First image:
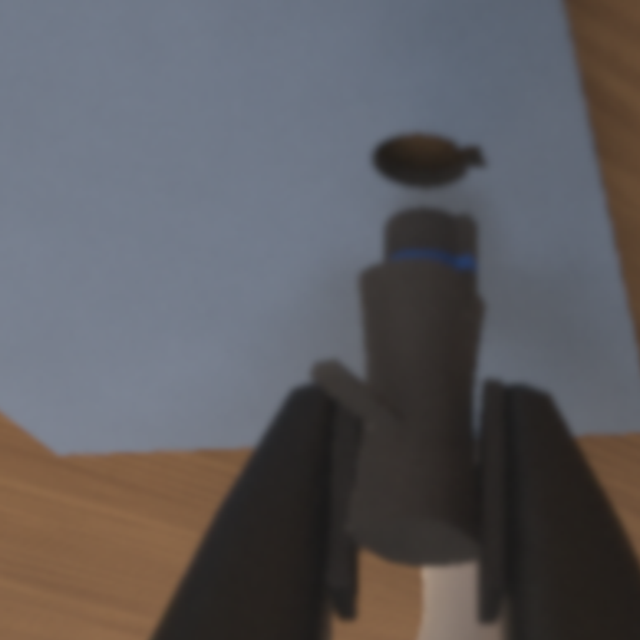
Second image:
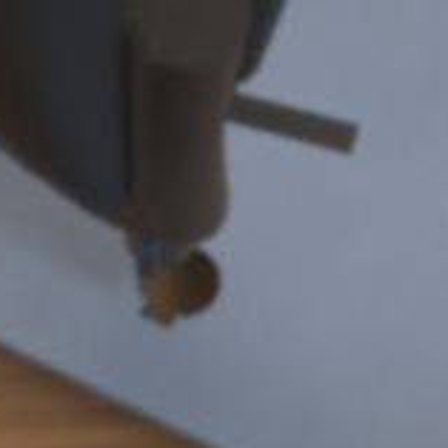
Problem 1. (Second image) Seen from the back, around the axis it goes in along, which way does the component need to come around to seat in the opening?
Clockwise
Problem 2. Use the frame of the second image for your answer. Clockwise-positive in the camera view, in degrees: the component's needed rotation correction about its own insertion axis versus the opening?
11°
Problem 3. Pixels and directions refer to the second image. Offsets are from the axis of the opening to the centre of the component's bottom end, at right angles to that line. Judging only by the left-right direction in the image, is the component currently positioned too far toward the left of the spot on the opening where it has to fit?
Yes
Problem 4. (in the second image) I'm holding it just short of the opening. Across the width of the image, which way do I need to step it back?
To the right.
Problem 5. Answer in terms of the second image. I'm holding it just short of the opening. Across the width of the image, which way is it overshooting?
To the left.
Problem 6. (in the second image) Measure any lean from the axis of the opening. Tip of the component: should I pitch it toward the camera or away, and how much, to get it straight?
Toward, 2°
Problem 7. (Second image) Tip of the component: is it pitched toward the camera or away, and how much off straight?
Away, 2°
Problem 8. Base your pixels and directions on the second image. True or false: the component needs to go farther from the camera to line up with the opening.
False
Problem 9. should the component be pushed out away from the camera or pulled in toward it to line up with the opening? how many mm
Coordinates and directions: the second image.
pulled in toward the camera, 1.1 mm
